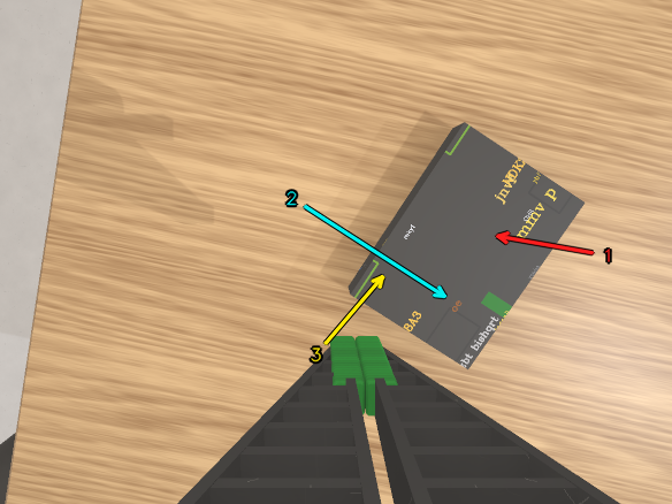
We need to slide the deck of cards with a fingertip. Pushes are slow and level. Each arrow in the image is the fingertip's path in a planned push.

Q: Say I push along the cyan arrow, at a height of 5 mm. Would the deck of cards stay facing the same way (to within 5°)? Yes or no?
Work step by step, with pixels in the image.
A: The push goes from [305, 206] to [444, 296].
In the image, it goes mostly right.
The center of mass is at [460, 246].
The push's line passes below the center of mass.
Pushing right, below the center of mass, turns it counterclockwise.
Answer: No
